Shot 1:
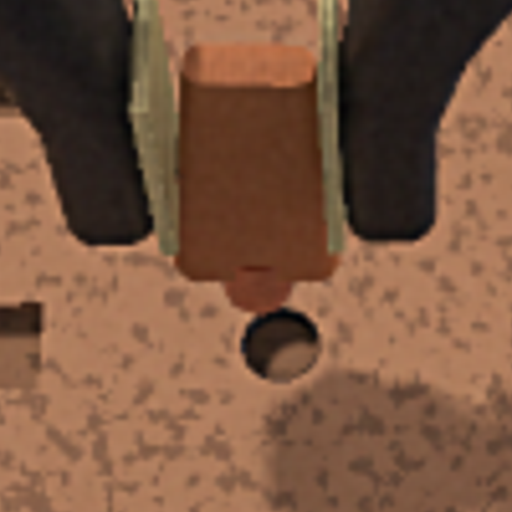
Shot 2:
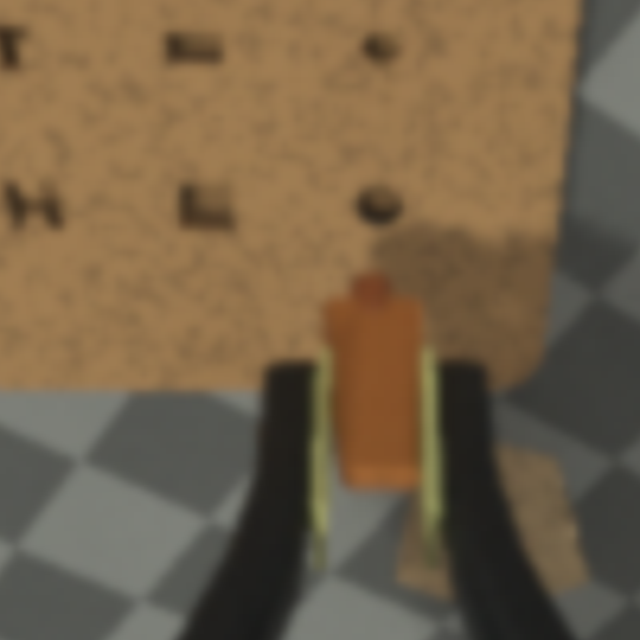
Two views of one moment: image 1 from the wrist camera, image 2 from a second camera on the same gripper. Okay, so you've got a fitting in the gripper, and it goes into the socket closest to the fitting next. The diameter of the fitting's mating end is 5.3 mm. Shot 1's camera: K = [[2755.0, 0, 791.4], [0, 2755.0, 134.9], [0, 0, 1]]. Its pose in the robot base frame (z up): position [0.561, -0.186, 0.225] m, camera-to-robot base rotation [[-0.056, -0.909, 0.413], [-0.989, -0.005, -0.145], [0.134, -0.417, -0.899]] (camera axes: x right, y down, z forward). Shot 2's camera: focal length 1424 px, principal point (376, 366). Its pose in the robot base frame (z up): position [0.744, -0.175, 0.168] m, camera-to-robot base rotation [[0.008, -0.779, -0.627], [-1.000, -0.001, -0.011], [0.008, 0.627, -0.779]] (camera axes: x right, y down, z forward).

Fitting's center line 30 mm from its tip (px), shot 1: (250, 104)

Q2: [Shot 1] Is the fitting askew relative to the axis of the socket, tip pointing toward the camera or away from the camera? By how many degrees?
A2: Toward, 2°

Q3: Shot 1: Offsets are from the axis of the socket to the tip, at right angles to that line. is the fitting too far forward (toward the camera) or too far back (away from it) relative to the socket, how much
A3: too far forward, 1 mm

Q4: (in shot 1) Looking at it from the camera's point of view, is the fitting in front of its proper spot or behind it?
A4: front
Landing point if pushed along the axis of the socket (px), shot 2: (370, 214)
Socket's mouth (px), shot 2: (378, 206)
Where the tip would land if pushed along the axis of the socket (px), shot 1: (266, 358)
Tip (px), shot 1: (258, 283)
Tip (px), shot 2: (371, 287)
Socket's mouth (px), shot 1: (280, 344)
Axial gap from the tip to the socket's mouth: 0.017 m
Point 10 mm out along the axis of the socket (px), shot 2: (379, 248)
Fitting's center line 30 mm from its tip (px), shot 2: (378, 442)

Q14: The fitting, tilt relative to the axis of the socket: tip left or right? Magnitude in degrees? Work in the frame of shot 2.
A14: Left, 1°

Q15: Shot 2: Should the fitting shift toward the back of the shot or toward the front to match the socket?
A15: Toward the front

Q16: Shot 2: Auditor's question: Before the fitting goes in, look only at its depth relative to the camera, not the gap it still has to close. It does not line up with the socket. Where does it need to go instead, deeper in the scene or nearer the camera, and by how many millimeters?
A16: Nearer the camera, 1 mm
